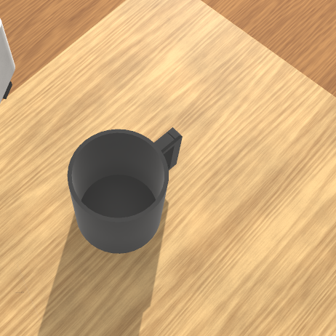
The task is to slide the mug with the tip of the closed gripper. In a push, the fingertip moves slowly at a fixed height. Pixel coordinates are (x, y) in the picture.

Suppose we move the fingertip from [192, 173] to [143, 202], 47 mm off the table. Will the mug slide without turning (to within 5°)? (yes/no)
no
